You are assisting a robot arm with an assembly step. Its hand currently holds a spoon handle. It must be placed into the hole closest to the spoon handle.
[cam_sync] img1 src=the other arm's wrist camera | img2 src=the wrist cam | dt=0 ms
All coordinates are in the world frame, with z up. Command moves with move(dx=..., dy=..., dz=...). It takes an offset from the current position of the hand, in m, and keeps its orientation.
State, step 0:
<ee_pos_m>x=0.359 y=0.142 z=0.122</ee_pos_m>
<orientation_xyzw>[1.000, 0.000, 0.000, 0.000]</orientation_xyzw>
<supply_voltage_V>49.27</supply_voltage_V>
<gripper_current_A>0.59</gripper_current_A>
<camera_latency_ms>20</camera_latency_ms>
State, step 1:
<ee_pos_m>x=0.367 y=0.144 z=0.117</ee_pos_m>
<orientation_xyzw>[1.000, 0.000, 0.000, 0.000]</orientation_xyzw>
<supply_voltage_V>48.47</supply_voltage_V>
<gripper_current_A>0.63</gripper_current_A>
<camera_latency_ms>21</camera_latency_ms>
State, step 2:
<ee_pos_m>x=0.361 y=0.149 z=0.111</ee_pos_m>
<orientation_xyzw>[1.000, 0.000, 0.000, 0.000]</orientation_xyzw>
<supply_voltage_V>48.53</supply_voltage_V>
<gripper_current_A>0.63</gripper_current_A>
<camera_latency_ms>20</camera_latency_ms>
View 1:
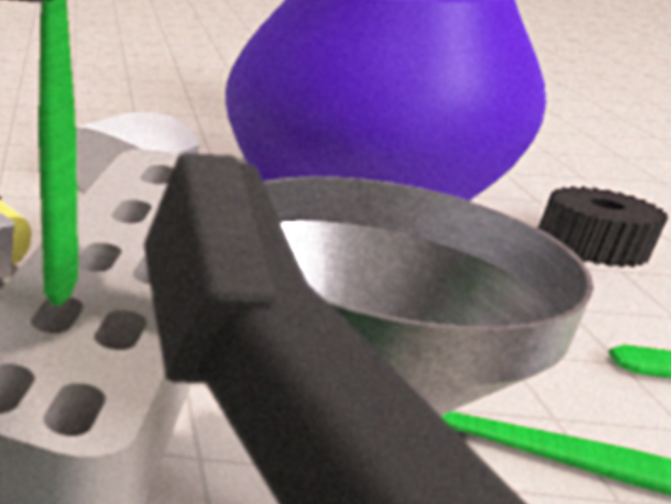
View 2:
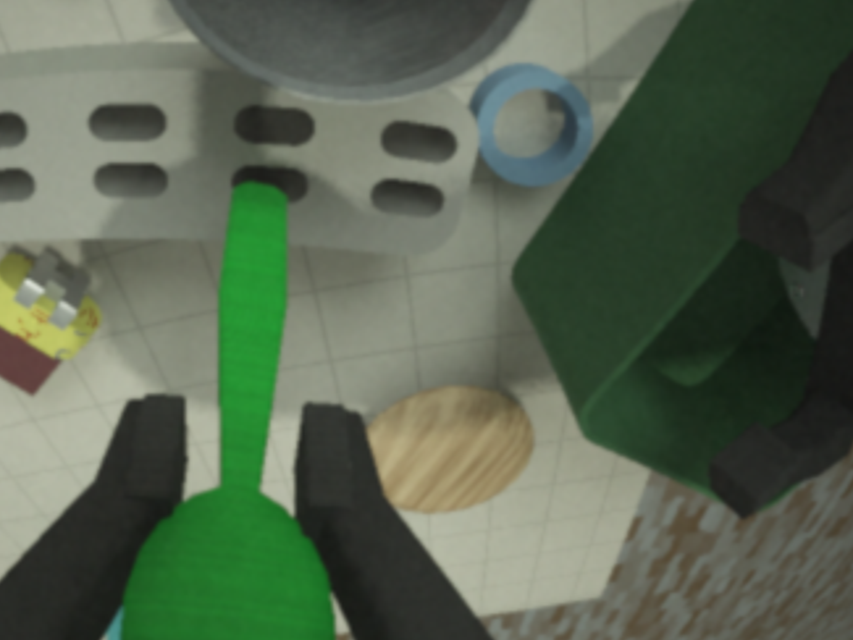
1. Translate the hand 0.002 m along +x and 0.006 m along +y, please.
move(dx=0.002, dy=0.006, dz=0.000)
